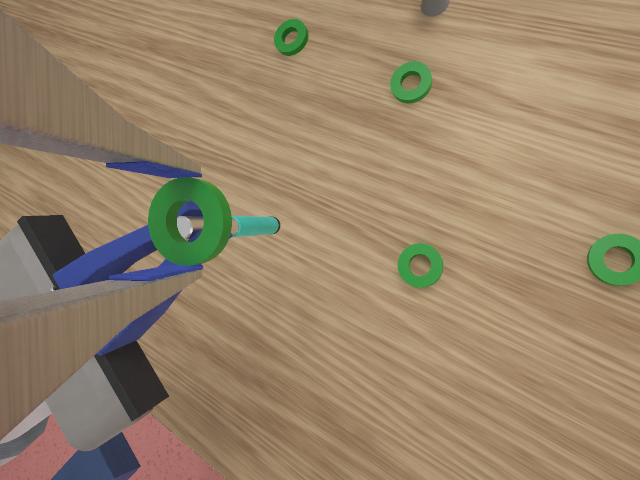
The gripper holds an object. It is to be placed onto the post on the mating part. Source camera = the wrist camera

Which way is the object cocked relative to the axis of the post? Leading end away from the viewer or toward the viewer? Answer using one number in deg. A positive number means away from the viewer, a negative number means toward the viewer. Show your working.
Leading end at (194, 221)
10 mm back along its center line: (178, 221)
If it were straight, that would be at (180, 221)
The difference has a component of 1.7 px away from the viewer
At about 2.41 px/mm, that's 1.7 / 2.41 = 0.7 mm
Its rear end leans asin(0.7 / 10) = 4° that way, so its leading end points toward the viewer
So: -4

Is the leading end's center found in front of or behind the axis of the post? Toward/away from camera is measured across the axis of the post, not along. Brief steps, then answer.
Leading end at (194, 221), post at (180, 228)
Gap along the axis ≈ 16.3 mm
Pushed straight on, it lands at (215, 221)
Its miss has a component of 34.4 px toward the viewer
Scale that way ≈ 2.07 px/mm
Offset = 34.4 / 2.07 = 16.6 mm
So: In front

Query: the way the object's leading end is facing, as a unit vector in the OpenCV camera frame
[0.31, -0.04, 0.95]

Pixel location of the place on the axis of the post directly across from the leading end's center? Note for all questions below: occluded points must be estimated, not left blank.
(157, 228)
